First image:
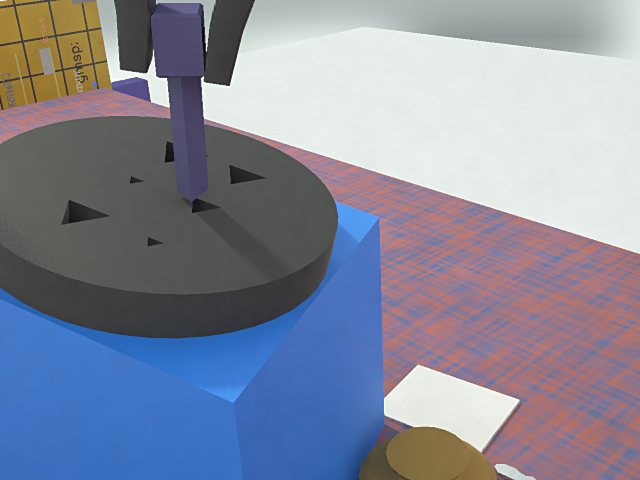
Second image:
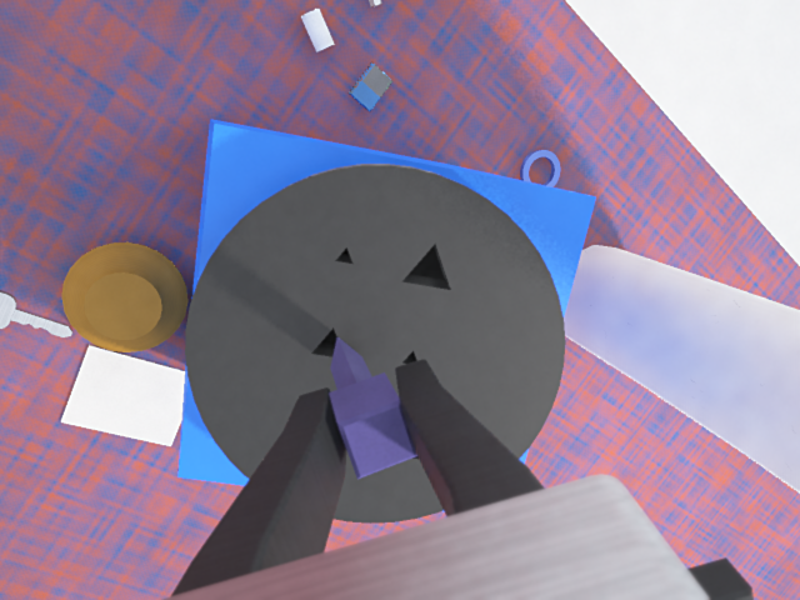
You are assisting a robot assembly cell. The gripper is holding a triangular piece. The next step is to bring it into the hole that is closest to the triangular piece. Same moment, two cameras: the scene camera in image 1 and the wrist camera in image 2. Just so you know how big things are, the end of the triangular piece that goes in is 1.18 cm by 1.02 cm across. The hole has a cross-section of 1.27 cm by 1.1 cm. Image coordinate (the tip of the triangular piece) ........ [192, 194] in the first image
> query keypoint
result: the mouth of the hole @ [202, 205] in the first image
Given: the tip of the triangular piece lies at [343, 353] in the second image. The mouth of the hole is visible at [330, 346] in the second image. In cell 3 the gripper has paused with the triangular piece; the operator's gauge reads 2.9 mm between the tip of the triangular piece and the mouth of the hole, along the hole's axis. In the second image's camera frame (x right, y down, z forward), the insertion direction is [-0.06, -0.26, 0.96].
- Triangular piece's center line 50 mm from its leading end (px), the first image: [181, 64]
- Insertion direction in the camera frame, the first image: [-0.18, 0.84, 0.50]
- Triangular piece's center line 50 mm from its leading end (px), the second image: [366, 410]
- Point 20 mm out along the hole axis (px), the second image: [326, 367]
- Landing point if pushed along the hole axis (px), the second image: [343, 350]
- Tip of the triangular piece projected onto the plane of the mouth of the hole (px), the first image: [191, 200]
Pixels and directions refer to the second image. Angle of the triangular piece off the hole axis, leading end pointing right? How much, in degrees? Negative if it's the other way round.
-9
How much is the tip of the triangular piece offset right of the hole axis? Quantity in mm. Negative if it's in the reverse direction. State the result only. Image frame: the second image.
4.9
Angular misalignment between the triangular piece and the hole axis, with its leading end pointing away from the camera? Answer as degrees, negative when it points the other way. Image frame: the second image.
3
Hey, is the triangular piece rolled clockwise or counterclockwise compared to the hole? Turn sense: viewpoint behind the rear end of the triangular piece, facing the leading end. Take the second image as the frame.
Counterclockwise
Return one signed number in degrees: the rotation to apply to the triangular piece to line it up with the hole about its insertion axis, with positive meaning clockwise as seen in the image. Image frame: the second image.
27
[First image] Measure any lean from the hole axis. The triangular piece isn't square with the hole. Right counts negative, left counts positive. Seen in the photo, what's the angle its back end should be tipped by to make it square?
-10°
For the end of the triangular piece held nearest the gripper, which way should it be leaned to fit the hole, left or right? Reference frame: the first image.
right
